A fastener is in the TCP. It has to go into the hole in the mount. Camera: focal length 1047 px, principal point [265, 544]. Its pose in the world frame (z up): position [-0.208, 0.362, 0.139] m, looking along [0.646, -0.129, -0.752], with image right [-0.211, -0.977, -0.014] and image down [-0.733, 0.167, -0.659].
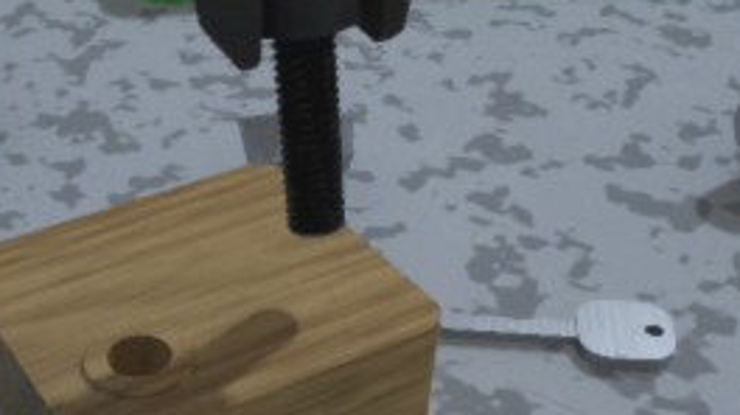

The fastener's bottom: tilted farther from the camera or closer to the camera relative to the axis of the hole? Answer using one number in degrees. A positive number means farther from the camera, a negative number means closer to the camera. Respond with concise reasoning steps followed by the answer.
Bottom at [316, 225]
30 mm back along its center line: [303, 33]
If it were straight, that would be at [321, 41]
The difference has a component of 11.0 px farther from the camera
At about 3.01 px/mm, that's 11.0 / 3.01 = 3.7 mm
Its upper end leans asin(3.7 / 30) = 7° that way, so its bottom points closer to the camera
Answer: -7
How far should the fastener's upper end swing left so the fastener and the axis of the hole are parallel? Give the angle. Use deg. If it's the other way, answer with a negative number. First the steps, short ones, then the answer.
Bottom at [316, 225]
30 mm back along its center line: [303, 33]
If it were straight, that would be at [321, 41]
The difference has a component of 15.7 px left
At about 6.83 px/mm, that's 15.7 / 6.83 = 2.3 mm
Its upper end leans asin(2.3 / 30) = 4° that way, so its bottom points right
Answer: -4
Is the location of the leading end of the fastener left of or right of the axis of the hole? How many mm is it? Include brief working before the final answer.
Bottom at [316, 225], hole at [139, 355]
Gap along the axis ≈ 11.7 mm
Pushed straight in, it lands at [314, 284]
Its miss has a component of 178.6 px right
Scale that way ≈ 5.91 px/mm
Offset = 178.6 / 5.91 = 30.2 mm
Answer: Right, 30.2 mm
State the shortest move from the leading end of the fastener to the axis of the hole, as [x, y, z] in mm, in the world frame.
[-12.5, 32.6, 0.0]
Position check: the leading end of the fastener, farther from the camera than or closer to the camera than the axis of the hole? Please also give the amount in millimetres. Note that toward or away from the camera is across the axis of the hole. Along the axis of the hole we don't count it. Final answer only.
Farther, 17.5 mm
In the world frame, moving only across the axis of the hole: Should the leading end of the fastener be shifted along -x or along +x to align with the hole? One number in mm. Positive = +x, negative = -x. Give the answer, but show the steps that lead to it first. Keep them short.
Move right ≈ -30.2 mm, along [-0.16, -0.99, 0.00]
Move farther from the camera ≈ -17.5 mm, along [0.99, -0.16, 0.00]
x: -30.2 × -0.16 + -17.5 × 0.99 = -12.5 mm
Answer: -12.5
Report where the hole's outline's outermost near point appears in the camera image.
[138, 376]
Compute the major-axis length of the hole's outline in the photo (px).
66 px
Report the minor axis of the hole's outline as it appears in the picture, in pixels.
41 px
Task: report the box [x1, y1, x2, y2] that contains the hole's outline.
[106, 335, 171, 376]
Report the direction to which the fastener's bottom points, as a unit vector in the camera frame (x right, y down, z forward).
[0.10, 0.74, 0.67]
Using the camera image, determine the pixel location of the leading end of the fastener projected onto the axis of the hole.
[131, 295]
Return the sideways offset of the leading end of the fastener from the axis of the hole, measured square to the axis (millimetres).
34.9 mm
